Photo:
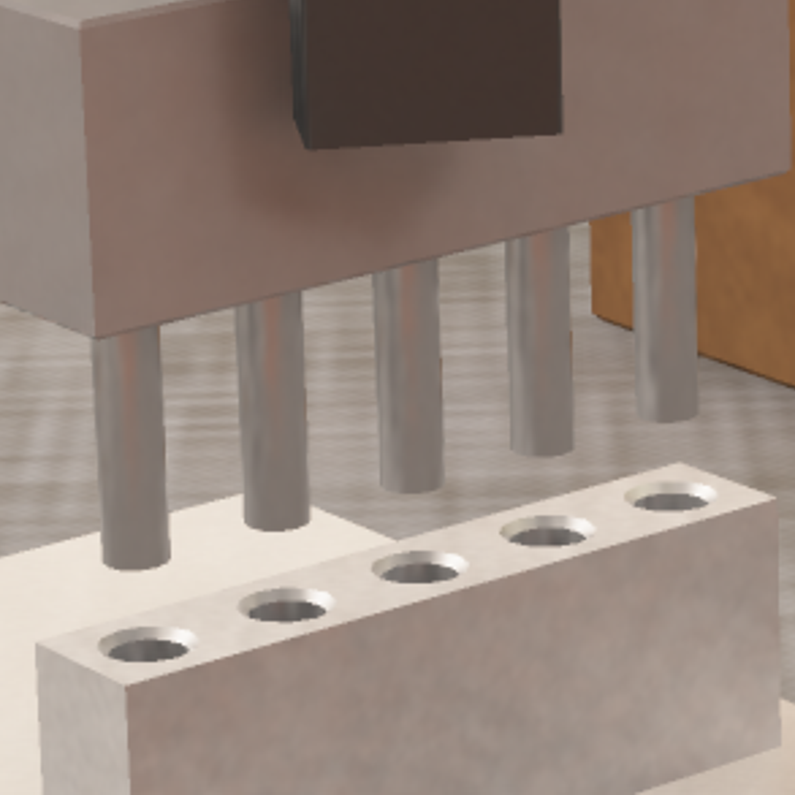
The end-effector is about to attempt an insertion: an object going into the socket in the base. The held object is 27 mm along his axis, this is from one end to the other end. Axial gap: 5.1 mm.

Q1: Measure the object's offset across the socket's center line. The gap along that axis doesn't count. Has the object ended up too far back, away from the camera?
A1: No
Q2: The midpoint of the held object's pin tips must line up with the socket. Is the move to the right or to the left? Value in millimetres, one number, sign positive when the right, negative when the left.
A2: 0
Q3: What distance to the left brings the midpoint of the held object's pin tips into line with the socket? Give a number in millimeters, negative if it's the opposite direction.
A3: 0
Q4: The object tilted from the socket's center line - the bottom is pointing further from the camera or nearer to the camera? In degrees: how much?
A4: 0 degrees
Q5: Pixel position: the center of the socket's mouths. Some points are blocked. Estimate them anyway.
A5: [419, 567]
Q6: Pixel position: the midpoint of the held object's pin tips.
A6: [412, 483]
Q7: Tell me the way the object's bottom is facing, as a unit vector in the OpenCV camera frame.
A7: [0.03, 0.97, 0.24]
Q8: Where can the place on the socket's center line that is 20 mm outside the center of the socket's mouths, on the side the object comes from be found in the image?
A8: [407, 171]
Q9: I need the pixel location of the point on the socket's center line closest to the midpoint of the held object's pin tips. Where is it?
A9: [416, 468]
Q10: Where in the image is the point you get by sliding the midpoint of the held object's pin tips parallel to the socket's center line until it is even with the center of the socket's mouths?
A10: [415, 582]
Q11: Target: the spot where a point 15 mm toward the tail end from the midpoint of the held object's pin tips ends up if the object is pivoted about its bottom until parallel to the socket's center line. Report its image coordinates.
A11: [403, 182]
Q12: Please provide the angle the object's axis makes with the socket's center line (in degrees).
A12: 0 degrees
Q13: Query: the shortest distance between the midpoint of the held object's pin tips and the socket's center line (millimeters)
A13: 2 mm
